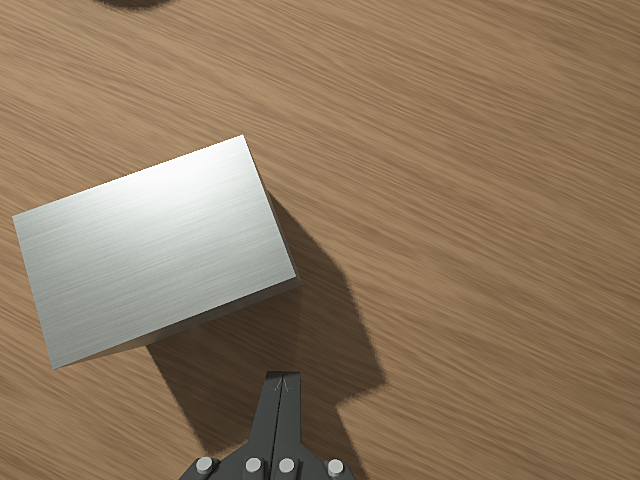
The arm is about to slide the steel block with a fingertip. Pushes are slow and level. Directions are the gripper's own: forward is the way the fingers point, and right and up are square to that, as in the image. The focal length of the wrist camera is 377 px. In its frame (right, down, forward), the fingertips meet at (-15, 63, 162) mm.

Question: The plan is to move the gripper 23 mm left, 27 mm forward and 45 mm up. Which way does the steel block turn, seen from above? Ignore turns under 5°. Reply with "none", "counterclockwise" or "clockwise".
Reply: counterclockwise
